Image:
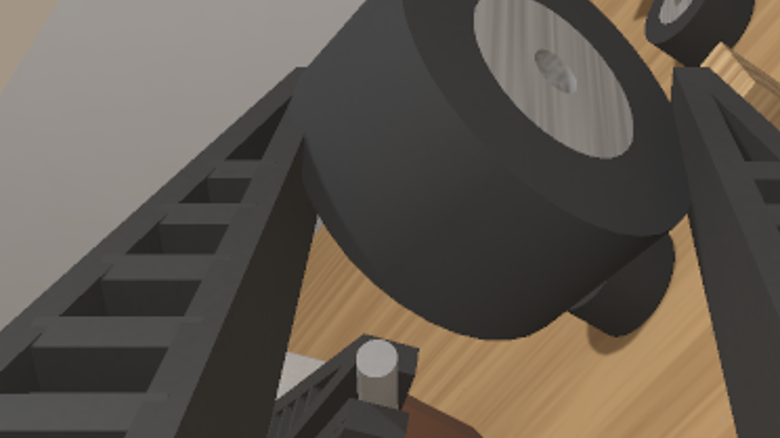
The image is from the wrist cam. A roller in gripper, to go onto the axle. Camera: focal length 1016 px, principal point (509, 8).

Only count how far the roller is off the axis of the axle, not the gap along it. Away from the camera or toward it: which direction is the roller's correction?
Toward the camera.

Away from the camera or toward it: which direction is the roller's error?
Away from the camera.

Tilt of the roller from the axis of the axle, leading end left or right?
Left

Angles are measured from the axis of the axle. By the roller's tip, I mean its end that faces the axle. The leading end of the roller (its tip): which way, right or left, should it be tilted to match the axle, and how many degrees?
Right, 35°

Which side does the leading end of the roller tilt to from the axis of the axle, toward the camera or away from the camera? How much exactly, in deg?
Toward, 4°

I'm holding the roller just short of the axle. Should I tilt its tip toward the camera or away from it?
Away from the camera.

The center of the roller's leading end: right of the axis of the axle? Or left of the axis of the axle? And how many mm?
Right, 7.5 mm

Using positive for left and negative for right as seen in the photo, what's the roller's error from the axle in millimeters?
-7.5 mm

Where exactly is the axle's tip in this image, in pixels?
(376, 358)

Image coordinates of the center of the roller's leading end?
(438, 182)

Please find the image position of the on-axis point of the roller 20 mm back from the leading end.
(551, 75)

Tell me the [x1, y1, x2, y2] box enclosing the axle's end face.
[356, 339, 397, 377]

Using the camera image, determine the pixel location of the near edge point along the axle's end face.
(376, 377)

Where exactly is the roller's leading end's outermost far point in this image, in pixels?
(429, 64)

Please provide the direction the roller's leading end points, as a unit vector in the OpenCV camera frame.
[-0.63, 0.64, 0.45]

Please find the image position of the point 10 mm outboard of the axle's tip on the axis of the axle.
(375, 318)

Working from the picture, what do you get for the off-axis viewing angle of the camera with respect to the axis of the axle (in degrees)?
29°

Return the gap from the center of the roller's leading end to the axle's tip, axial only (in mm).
35.1 mm

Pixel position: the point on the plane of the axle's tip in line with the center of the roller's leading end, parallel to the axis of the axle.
(432, 342)

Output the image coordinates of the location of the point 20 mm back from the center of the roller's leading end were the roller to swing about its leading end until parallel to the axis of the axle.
(442, 58)
